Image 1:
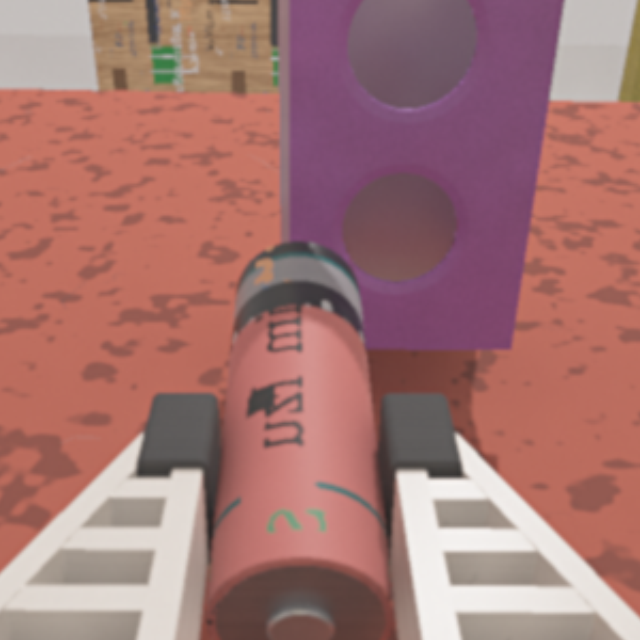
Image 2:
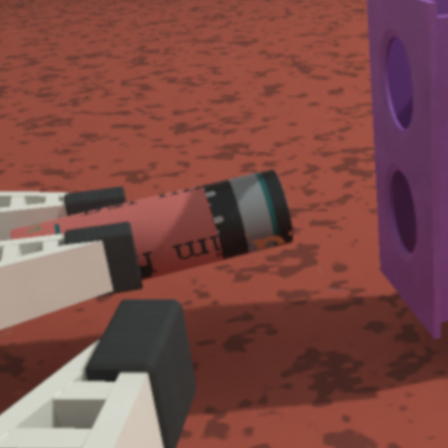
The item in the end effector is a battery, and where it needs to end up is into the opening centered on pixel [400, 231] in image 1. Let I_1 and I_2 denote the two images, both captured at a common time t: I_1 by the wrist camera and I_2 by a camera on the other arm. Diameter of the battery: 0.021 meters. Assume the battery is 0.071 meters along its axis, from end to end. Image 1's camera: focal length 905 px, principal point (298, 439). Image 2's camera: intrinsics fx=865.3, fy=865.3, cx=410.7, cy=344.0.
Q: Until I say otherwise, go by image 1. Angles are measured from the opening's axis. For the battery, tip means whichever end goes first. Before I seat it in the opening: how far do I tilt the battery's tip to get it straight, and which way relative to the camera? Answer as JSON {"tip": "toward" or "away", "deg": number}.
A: {"tip": "away", "deg": 5.5}

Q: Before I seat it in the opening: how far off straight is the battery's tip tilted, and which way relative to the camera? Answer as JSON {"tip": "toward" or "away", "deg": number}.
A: {"tip": "toward", "deg": 5.5}
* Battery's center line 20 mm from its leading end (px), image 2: (212, 223)
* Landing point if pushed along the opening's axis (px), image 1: (298, 234)
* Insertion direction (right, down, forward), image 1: [0.00, -0.56, 0.83]
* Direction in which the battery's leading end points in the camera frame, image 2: [0.93, -0.27, 0.24]
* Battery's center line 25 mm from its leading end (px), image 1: (298, 383)
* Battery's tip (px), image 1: (297, 296)
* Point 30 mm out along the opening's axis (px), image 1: (416, 298)
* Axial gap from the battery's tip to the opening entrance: 27.8 mm
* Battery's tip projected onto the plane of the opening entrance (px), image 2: (378, 192)

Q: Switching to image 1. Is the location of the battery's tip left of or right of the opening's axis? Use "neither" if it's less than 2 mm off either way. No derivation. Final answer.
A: Left

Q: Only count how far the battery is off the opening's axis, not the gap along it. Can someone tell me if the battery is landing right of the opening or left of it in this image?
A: It's landing left of it.
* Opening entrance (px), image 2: (400, 212)
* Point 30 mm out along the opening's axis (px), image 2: (290, 229)
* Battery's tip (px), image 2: (283, 206)
